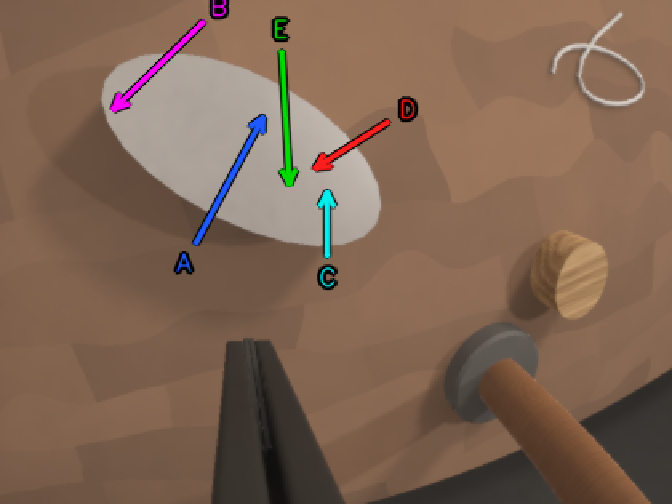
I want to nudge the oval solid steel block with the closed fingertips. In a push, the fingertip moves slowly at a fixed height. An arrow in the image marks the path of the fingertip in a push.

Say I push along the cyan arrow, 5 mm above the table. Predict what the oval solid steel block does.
It slides, and turns counterclockwise by about 10° (seen from above).

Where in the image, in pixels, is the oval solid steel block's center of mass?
[244, 148]

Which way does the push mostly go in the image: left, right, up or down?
up

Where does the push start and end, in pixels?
From [327, 255] to [327, 192]
